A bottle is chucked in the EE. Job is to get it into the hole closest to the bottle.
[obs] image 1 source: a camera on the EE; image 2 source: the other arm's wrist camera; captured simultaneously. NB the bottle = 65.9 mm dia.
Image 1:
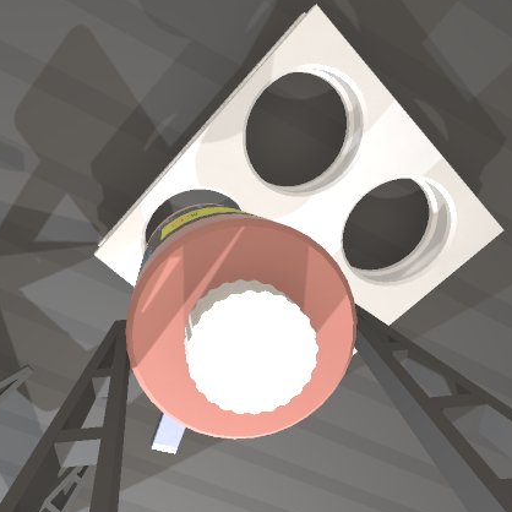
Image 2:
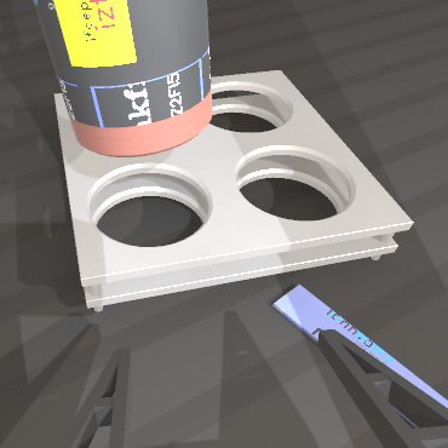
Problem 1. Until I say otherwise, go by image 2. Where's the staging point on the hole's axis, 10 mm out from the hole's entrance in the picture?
(148, 186)

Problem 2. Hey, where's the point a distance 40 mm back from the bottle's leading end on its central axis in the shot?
(126, 28)

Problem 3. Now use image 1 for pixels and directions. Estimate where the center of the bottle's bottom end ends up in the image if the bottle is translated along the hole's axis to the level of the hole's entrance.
(198, 241)

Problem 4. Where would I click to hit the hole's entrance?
(198, 244)

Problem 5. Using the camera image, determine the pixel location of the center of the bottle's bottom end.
(206, 268)

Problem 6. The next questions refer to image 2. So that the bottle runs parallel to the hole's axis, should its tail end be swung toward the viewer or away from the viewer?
toward

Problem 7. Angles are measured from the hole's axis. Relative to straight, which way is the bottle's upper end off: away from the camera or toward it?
Its upper end is off away from the camera.

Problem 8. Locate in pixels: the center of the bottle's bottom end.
(143, 123)

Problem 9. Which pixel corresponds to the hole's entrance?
(149, 201)

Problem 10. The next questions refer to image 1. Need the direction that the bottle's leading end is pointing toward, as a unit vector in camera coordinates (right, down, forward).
[-0.02, -0.18, 0.98]

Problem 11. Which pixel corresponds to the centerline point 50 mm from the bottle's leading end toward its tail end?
(220, 293)

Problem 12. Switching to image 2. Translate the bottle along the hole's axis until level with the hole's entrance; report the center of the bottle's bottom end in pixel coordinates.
(146, 199)

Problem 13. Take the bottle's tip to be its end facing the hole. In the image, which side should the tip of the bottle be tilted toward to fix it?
Left

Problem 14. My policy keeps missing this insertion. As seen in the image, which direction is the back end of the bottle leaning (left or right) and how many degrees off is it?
Left, 7.9 degrees

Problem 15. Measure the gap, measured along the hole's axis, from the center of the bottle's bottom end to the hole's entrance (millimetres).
46.5 mm
